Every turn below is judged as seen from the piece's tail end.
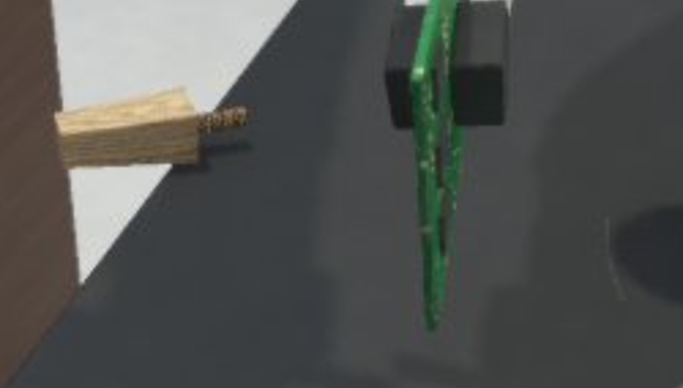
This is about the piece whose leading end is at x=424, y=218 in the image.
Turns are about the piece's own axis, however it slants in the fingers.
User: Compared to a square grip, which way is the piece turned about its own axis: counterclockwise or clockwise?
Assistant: Counterclockwise
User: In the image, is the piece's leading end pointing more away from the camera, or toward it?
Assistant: Toward
